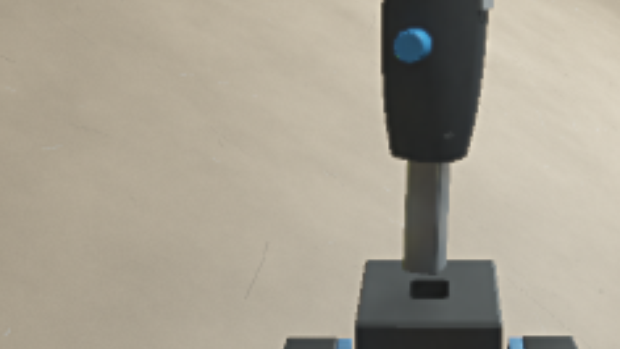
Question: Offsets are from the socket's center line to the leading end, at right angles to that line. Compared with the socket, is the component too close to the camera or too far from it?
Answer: Too far
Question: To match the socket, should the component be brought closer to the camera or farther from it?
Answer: Closer
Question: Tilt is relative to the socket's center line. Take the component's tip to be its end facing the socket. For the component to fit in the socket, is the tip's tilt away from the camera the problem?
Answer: No
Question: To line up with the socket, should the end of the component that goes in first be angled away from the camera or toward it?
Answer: away
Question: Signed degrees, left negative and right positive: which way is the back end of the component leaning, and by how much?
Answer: +3°
